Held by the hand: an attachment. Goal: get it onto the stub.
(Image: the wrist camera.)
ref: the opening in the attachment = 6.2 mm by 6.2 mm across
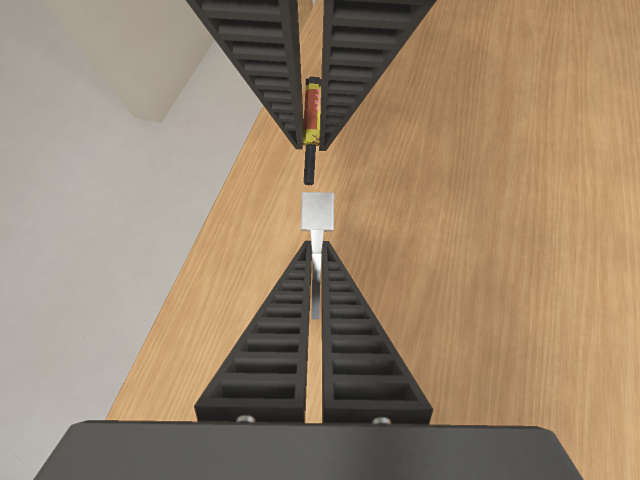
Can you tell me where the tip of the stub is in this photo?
[308, 185]

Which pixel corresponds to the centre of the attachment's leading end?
[317, 195]

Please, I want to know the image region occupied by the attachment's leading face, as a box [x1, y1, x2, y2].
[301, 191, 334, 198]

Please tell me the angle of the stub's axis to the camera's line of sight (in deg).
78 degrees

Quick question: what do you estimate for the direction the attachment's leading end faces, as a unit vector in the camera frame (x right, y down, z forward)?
[0.02, -1.00, 0.05]

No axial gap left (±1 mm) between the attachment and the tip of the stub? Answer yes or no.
No

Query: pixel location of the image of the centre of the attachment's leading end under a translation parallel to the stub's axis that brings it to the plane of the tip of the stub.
[318, 185]

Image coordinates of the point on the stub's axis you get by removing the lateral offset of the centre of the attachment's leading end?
[308, 194]

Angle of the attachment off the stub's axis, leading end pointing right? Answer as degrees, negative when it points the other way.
-2

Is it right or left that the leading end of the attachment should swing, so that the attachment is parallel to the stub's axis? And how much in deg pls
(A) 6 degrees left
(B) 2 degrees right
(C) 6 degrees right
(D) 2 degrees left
B

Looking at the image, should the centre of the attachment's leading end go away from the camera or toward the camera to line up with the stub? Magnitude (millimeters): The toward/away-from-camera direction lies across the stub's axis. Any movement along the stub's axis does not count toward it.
Can't tell exactly from this view: somewhere between 6.0 mm toward and 5.0 mm away. A closer look or another angle would help.

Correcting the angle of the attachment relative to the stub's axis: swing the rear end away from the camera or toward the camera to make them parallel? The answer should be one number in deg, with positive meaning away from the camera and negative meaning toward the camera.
0
